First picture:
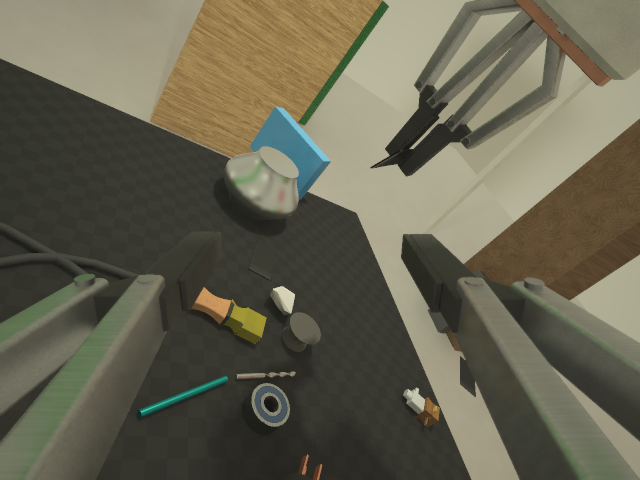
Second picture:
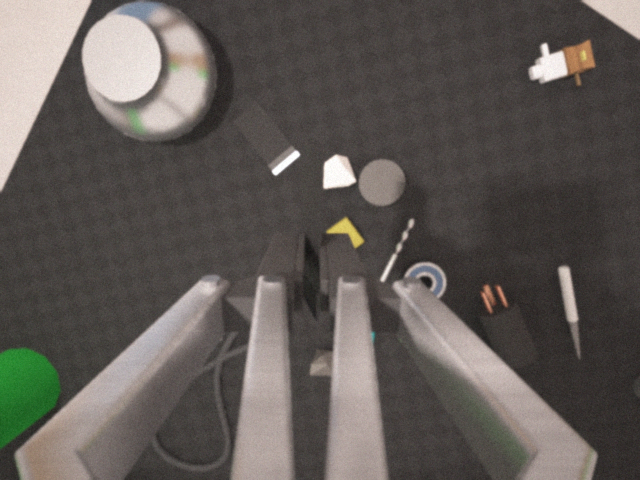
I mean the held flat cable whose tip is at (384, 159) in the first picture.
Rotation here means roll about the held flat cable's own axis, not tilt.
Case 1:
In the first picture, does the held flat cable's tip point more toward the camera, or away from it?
toward
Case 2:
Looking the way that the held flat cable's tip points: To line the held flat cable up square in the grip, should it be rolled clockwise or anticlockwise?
clockwise
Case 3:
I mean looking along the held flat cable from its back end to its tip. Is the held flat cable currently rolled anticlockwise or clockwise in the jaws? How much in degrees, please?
anticlockwise, 15 degrees
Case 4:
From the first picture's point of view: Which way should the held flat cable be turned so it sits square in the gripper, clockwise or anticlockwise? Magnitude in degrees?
anticlockwise, 15 degrees
